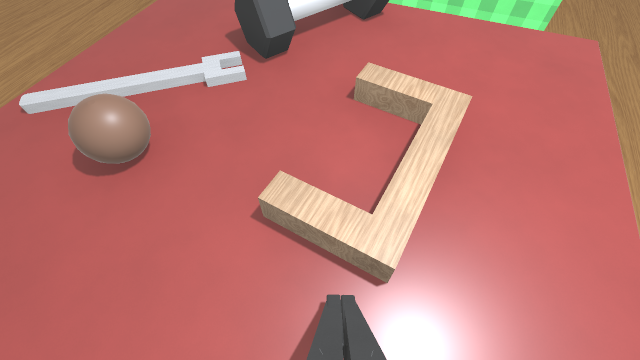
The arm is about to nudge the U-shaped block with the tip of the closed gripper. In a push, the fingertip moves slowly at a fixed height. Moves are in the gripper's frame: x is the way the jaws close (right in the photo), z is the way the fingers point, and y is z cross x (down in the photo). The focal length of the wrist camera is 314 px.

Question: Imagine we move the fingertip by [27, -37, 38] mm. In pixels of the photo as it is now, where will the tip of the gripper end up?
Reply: [381, 219]

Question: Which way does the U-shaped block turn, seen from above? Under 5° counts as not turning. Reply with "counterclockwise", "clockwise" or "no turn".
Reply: no turn

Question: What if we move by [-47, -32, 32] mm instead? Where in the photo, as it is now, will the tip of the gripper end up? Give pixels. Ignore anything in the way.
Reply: [267, 227]

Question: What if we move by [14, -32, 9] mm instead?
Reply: [365, 243]
